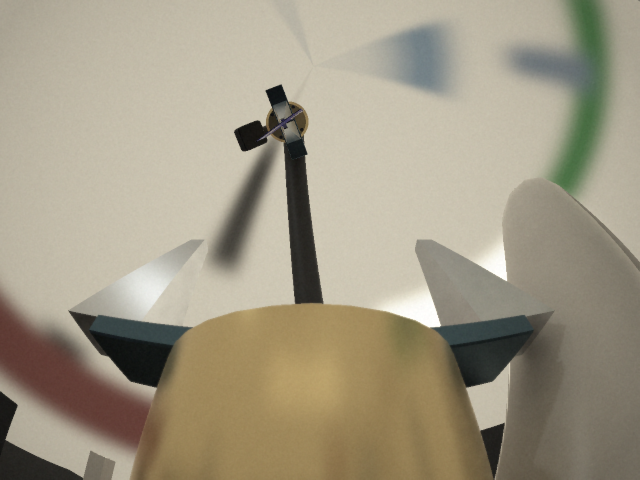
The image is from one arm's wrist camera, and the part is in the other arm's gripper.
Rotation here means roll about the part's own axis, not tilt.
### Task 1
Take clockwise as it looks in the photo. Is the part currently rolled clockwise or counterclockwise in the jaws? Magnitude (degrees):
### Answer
16° counterclockwise

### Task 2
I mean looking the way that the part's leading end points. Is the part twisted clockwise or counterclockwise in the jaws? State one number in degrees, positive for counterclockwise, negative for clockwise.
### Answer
-16

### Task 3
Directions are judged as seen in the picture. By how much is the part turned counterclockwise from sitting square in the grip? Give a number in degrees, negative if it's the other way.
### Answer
16

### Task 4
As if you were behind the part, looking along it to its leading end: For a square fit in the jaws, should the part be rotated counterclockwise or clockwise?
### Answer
counterclockwise
